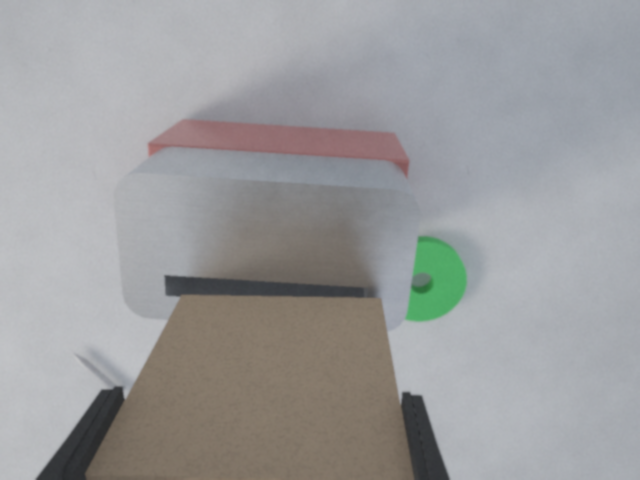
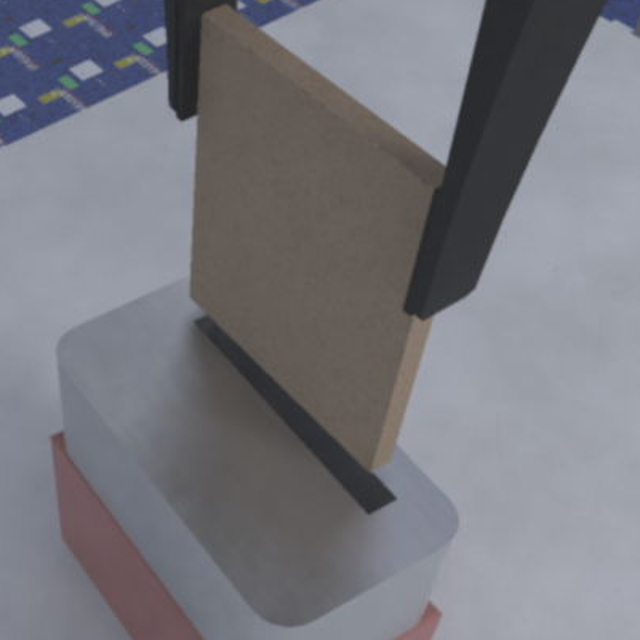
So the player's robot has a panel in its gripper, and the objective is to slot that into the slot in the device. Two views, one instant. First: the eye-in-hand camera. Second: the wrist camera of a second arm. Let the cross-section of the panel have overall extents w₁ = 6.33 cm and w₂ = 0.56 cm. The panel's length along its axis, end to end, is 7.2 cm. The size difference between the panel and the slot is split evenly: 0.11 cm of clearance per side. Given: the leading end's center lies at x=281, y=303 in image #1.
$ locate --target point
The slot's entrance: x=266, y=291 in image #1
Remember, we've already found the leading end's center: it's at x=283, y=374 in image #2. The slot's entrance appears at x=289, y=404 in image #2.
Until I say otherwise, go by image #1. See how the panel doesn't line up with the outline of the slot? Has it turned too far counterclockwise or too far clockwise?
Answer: counterclockwise
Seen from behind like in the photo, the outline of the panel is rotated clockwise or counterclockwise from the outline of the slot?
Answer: counterclockwise
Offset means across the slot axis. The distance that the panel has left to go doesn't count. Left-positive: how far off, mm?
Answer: -6 mm
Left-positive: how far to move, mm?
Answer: 6 mm
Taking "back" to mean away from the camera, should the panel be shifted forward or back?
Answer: forward
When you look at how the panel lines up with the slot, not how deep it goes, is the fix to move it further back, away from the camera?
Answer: No
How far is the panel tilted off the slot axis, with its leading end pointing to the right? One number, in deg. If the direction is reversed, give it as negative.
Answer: 0
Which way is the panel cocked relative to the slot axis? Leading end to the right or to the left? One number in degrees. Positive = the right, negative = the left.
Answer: 0
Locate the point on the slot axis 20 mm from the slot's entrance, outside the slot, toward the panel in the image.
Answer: x=258, y=325
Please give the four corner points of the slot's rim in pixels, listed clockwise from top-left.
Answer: x=164, y=274, x=368, y=287, x=365, y=308, x=165, y=296
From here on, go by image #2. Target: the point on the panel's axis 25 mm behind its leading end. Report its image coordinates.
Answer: x=296, y=293
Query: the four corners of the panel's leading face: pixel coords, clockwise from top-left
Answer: x=189, y=297, x=208, y=287, x=390, y=461, x=370, y=474
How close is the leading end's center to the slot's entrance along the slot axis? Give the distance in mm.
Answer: 4 mm
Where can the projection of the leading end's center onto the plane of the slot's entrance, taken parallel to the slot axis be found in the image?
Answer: x=282, y=385
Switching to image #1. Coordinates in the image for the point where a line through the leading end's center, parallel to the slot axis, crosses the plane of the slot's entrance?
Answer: x=282, y=298
